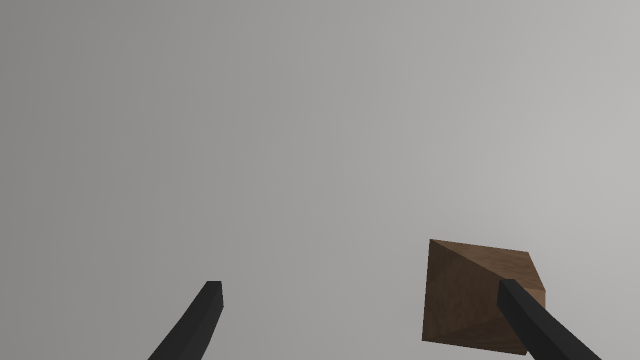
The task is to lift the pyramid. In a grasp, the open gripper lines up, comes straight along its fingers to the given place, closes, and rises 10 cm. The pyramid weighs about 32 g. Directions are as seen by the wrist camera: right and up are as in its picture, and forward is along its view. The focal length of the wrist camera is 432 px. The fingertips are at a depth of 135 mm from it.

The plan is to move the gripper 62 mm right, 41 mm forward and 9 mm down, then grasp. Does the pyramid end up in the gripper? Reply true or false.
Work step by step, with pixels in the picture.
Open fingertips: (398, 290) and (610, 289)
Their height above the table: 31 mm
Way in: clear.
The fingers overlap it by 26 mm from their tips.
Width at the pads: 28 mm
Once gripped, the pads press on it about 20° from head-on.
Weight: about 32 g
Center of mass: (489, 296)
The pads can hold that.
Answer: true
